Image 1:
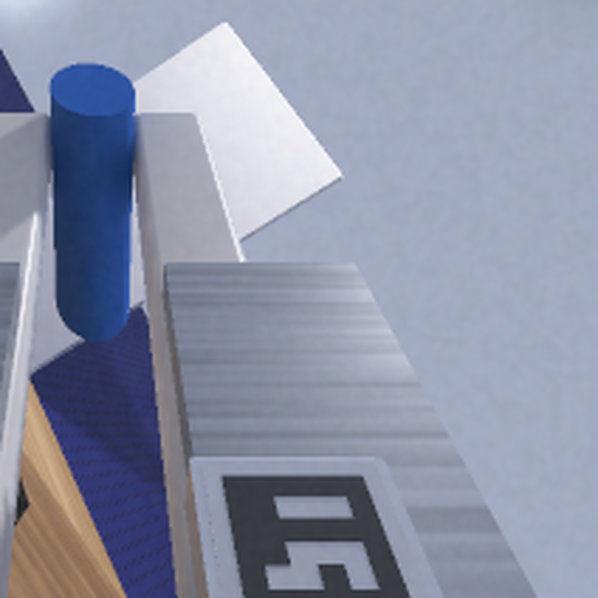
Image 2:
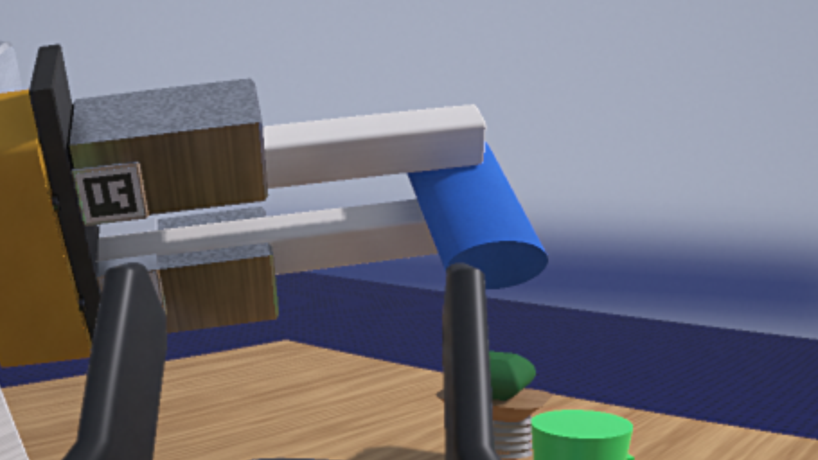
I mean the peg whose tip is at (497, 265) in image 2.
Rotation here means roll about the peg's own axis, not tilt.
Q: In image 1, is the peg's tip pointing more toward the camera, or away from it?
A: Away

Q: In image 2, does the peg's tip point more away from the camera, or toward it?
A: Toward

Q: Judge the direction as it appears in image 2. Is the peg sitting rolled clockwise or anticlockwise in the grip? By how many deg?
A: Clockwise, 7°
